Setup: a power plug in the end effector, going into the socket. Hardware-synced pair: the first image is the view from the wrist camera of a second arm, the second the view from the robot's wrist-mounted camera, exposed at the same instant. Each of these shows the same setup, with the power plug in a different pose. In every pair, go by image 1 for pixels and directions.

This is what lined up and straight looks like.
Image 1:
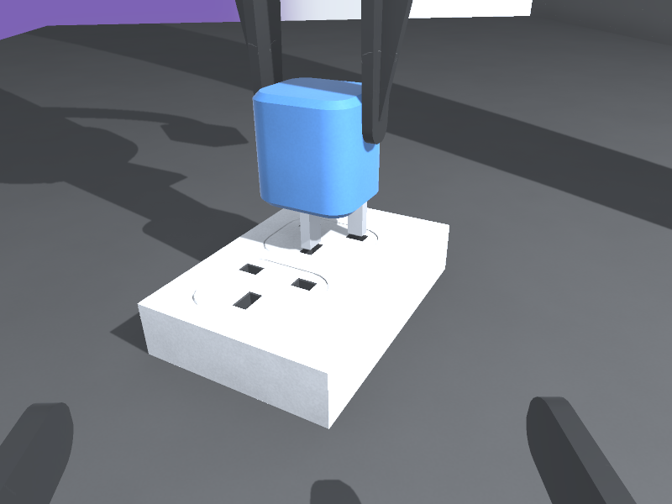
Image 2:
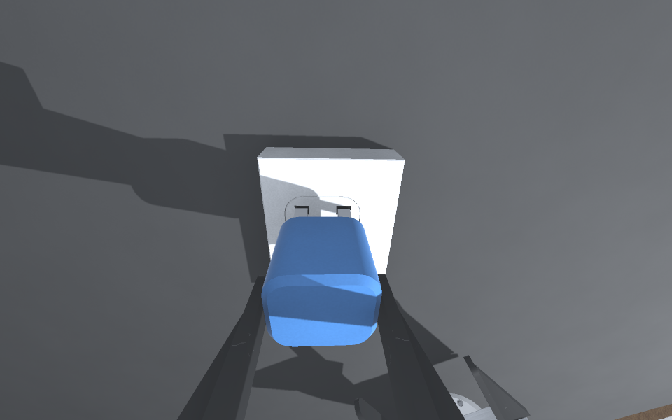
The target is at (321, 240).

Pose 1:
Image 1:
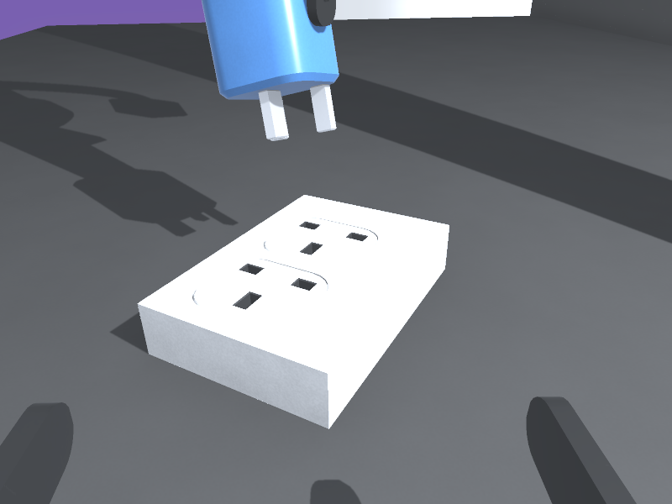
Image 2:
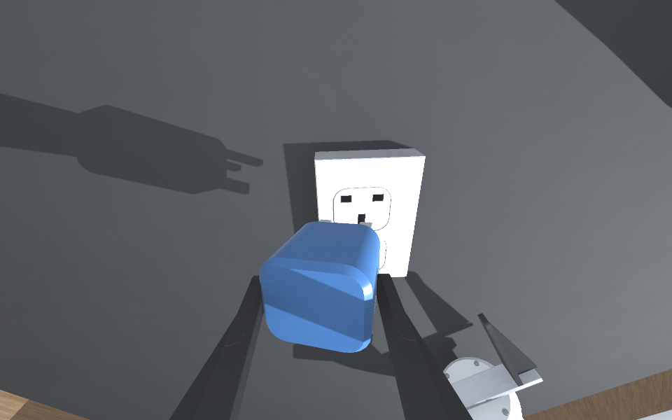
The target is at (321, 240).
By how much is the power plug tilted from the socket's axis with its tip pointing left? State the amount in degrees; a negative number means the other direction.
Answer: -8

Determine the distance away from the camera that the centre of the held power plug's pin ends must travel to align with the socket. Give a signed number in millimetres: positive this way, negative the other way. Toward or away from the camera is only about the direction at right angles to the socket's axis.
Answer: -10
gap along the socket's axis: 39 mm

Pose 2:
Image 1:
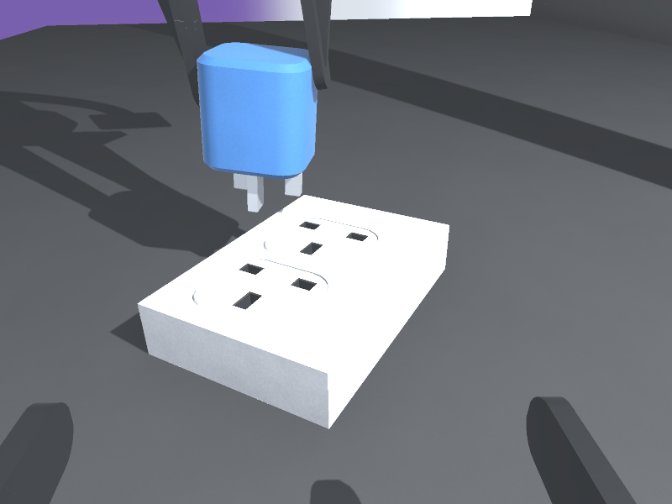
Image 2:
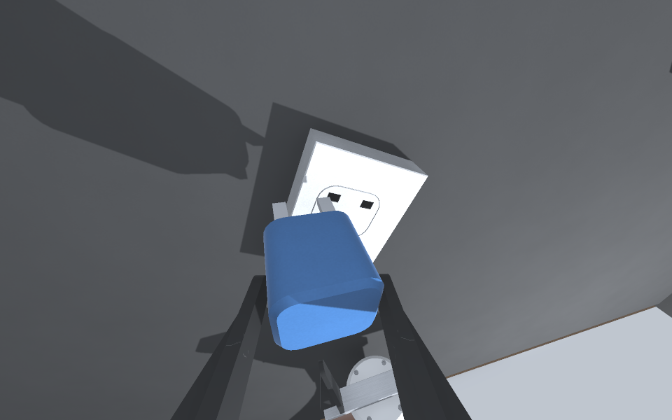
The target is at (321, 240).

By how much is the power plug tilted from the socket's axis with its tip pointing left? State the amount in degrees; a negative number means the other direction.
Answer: 4

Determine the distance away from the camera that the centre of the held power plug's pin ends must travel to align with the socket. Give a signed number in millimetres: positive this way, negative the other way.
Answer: -16
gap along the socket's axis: 11 mm
